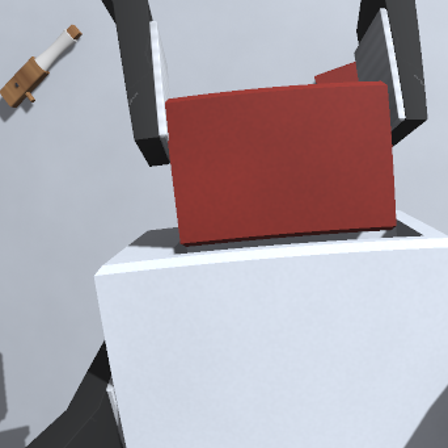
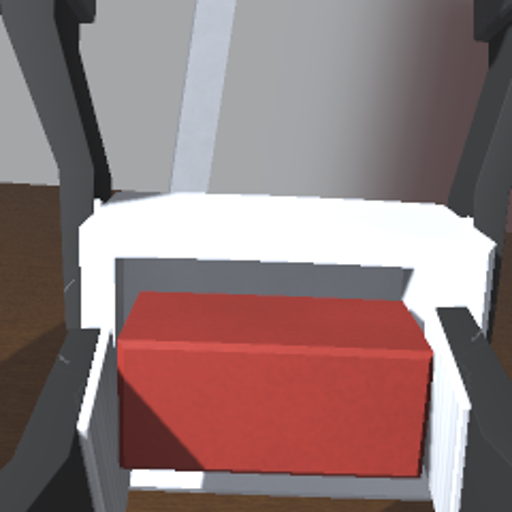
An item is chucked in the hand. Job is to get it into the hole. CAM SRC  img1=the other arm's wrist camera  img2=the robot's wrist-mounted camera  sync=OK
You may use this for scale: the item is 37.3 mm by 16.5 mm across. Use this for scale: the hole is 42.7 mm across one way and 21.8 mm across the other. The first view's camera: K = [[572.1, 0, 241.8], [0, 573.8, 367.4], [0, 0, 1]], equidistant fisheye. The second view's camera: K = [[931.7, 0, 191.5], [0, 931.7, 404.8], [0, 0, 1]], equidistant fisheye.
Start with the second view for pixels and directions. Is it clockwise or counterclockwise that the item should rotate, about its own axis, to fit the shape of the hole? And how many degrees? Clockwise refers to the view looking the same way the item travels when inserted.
0.0°

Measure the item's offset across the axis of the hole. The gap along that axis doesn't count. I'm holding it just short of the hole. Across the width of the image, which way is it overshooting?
To the right.

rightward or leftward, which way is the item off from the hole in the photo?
rightward

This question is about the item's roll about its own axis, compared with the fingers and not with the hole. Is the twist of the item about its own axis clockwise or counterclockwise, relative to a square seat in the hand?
clockwise

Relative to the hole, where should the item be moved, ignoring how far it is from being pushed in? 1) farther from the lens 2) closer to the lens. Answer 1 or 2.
2
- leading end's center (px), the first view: [287, 230]
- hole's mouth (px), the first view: [293, 233]
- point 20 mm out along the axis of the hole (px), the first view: [284, 123]
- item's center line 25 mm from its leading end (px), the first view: [274, 95]
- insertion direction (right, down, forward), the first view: [0.10, 0.92, 0.37]
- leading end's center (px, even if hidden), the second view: [269, 349]
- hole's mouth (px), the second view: [262, 335]
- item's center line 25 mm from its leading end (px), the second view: [274, 411]
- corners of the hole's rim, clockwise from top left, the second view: [114, 256], [415, 267], [402, 412], [115, 401]
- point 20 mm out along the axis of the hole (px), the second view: [264, 380]
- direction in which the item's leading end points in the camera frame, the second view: [0.06, -0.35, 0.94]
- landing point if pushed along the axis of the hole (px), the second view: [269, 349]
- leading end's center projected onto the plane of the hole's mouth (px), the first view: [287, 232]

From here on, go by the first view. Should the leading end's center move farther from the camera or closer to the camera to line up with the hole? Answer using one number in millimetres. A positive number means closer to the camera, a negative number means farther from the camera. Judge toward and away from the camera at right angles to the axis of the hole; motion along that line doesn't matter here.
2

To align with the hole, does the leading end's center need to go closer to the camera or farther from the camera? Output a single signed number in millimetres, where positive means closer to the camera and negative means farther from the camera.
2

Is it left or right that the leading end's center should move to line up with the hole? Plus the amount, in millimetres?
right, 1 mm

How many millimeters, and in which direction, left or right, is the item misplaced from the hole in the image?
1 mm, left
